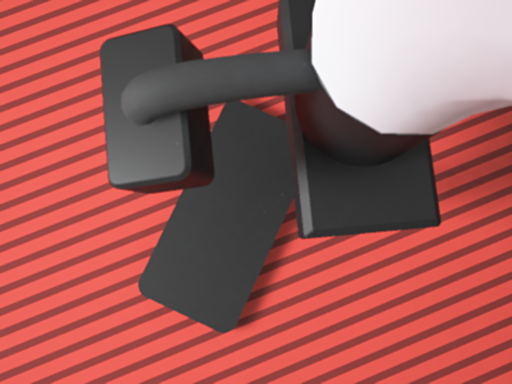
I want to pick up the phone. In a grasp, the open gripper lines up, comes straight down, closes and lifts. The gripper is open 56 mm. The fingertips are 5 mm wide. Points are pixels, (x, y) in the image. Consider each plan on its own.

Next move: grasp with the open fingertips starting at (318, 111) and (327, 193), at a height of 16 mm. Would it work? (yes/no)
no

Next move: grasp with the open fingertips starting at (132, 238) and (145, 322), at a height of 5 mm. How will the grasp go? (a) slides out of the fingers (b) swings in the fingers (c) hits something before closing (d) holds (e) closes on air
a
